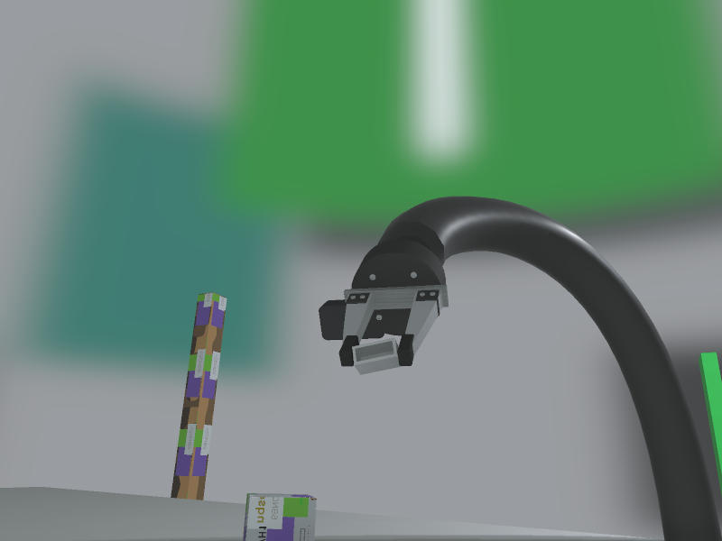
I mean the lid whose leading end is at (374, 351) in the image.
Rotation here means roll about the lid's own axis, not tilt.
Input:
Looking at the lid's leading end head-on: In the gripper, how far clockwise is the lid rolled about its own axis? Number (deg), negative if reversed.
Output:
-12

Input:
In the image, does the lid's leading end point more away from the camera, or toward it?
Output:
toward

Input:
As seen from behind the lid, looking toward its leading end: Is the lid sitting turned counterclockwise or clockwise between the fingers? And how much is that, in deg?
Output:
clockwise, 12 degrees
